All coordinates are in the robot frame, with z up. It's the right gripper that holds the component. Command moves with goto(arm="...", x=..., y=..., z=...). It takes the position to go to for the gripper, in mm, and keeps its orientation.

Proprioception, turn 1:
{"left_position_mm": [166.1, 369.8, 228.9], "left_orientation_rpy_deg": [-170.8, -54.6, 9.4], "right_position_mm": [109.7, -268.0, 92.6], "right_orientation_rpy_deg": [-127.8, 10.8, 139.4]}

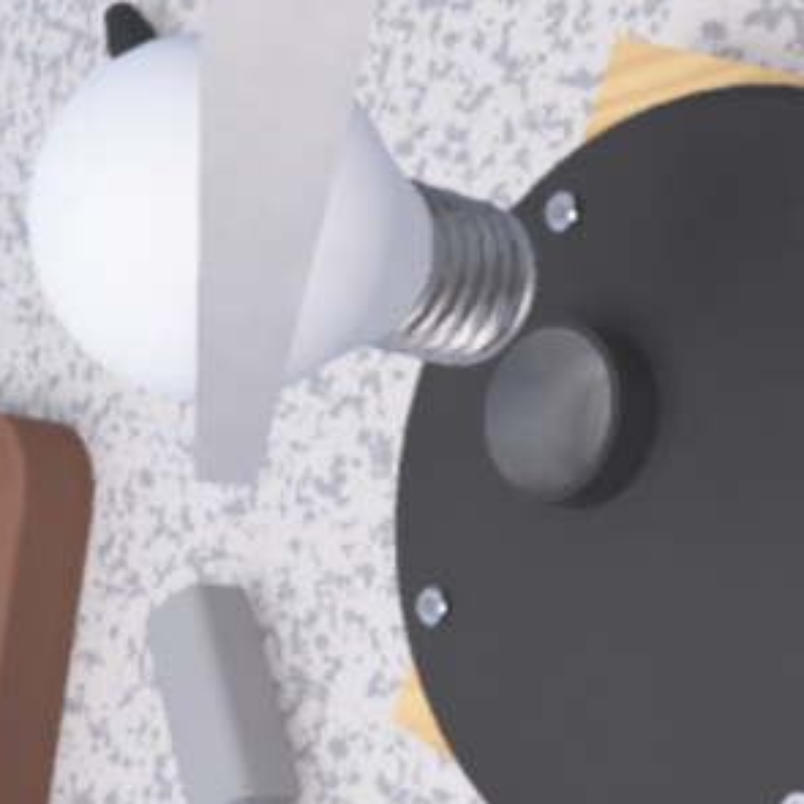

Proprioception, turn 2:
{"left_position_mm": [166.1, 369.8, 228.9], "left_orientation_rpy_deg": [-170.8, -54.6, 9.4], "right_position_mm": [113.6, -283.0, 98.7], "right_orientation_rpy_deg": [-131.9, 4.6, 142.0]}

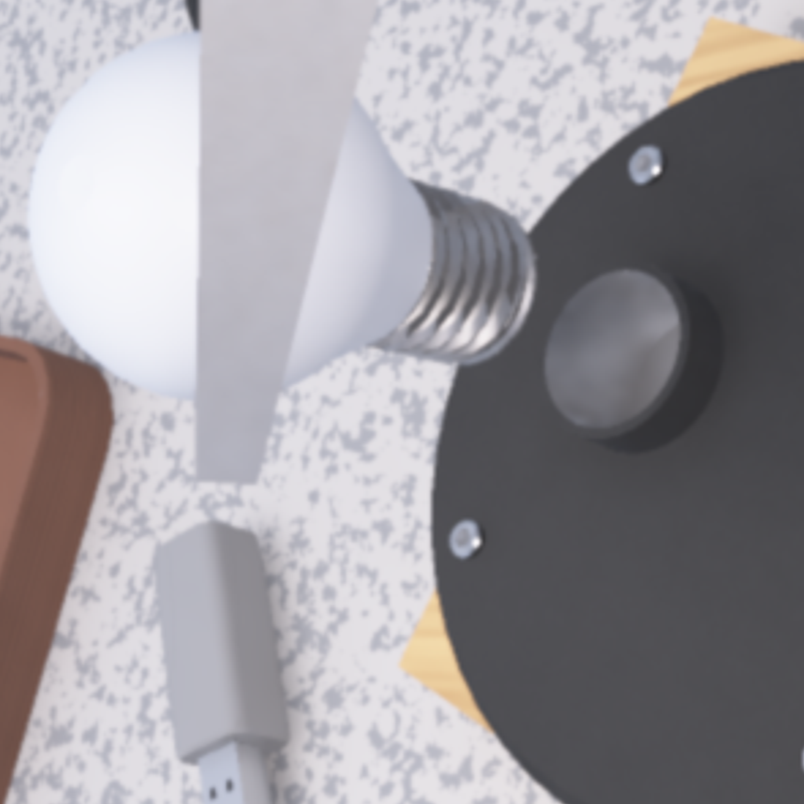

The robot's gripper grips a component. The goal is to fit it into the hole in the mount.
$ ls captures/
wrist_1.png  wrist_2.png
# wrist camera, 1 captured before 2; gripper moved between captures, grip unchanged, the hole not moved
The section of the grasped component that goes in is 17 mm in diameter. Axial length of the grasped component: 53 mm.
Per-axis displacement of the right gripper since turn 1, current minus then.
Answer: [3.9, -15.0, 6.1]
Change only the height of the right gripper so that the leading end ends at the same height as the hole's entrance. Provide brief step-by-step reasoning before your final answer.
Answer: Now at [113.6, -283.0, 98.7]
Move by [0.0, 0.0, -28.4]
x: 113.6 + 0.0 = 113.6
y: -283.0 + 0.0 = -283.0
z: 98.7 - 28.4 = 70.3
Answer: goto(arm="right", x=113.6, y=-283.0, z=70.3)
